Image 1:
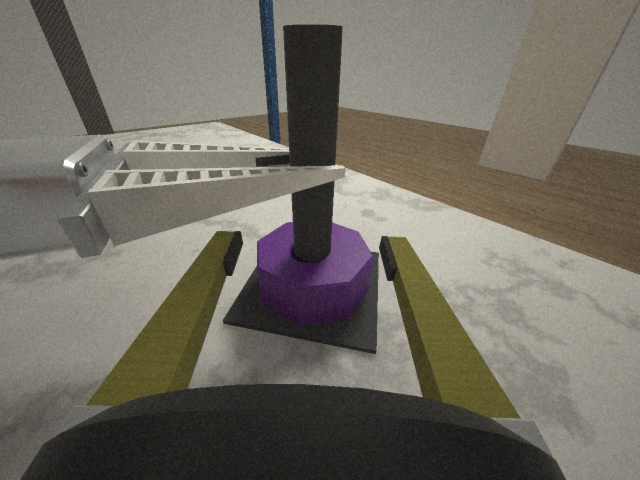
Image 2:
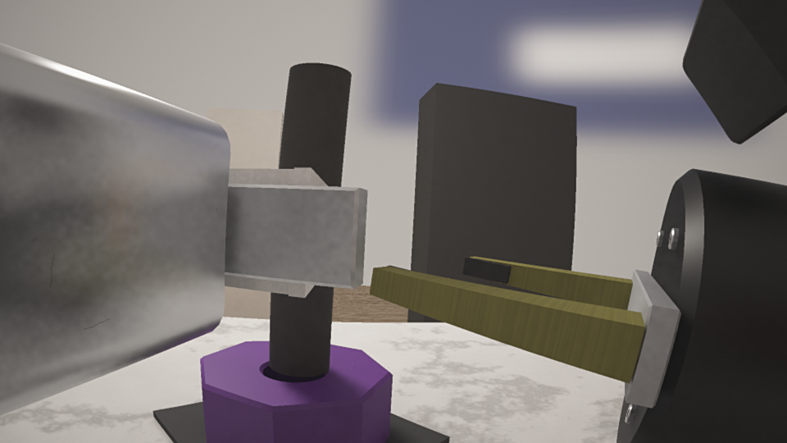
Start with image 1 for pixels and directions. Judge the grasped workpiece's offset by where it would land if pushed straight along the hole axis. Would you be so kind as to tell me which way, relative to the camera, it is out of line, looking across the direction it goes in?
Toward the camera
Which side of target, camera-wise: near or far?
Near.
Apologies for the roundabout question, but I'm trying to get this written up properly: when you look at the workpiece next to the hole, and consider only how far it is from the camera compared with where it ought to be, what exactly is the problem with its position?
It's too close to the camera
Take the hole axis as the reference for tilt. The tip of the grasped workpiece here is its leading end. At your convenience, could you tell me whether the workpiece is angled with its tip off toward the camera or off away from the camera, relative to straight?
Away
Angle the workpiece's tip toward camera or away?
toward
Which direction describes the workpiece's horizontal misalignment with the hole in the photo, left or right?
Right
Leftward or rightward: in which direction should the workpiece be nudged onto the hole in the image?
Leftward
